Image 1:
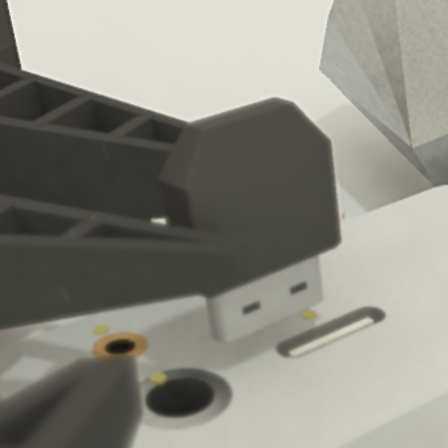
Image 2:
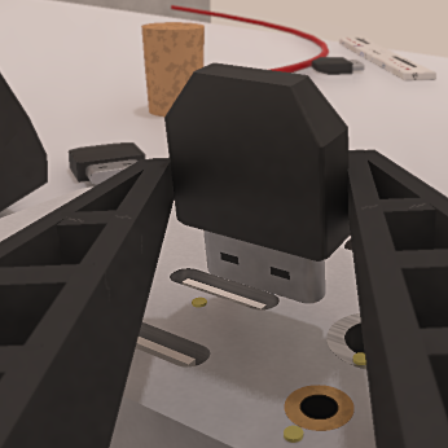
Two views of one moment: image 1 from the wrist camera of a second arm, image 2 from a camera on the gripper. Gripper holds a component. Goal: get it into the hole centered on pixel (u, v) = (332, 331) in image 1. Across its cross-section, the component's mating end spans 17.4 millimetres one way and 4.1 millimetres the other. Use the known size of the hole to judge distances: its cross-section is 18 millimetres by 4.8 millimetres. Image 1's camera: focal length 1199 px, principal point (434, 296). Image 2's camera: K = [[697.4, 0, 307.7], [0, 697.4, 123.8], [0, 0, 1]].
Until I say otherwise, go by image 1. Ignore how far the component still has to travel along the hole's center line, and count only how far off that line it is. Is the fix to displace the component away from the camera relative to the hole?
Yes
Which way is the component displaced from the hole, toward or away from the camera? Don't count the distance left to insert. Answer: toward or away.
toward
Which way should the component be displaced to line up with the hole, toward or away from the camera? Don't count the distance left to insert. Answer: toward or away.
away
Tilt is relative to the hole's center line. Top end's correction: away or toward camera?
toward
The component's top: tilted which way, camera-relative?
Away from the camera.
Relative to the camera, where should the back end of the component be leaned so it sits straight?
Toward the camera
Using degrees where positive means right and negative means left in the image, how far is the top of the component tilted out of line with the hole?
-4°
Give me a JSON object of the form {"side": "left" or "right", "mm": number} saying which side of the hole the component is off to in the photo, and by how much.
{"side": "left", "mm": 8.4}
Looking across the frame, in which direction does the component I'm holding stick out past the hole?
To the left.
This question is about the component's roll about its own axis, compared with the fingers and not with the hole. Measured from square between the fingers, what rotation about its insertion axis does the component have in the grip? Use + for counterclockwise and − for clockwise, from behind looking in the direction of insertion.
-30°
